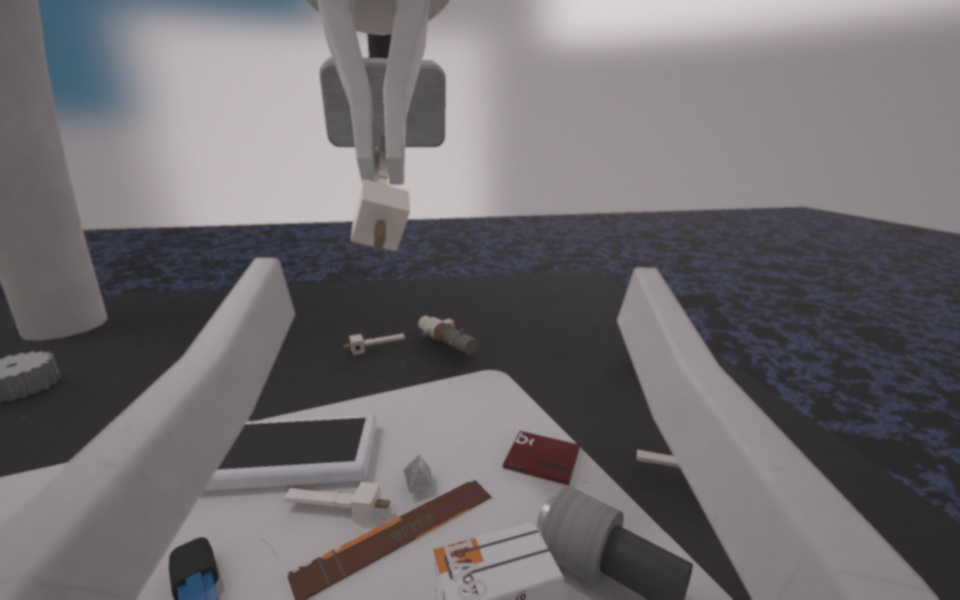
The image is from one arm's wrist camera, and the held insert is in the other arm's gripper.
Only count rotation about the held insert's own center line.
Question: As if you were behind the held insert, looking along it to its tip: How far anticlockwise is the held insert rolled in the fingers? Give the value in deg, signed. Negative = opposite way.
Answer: 19
